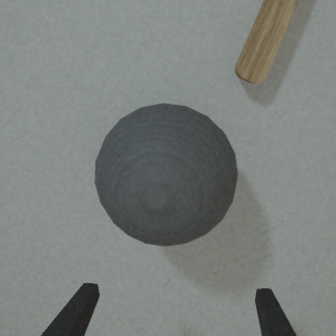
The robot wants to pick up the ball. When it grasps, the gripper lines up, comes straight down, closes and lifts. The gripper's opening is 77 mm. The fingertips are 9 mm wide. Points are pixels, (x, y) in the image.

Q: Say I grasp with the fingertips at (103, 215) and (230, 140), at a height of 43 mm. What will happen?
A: It's held firmly, and lifts cleanly.
